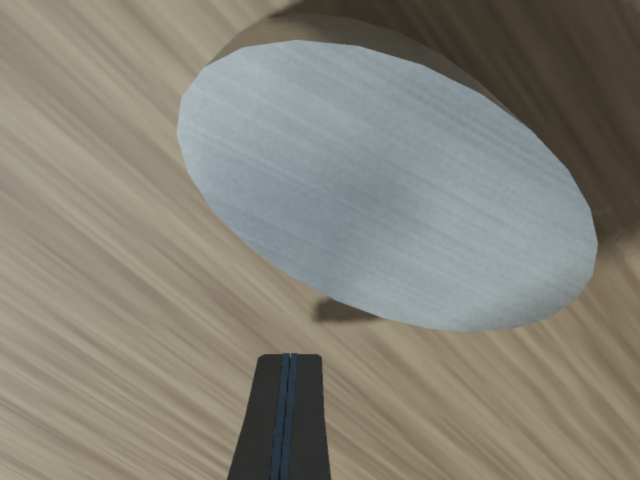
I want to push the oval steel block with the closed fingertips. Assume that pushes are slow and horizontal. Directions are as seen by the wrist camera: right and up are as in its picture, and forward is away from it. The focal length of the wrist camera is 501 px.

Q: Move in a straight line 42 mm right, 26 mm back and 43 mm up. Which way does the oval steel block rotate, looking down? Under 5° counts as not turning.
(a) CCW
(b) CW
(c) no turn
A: a
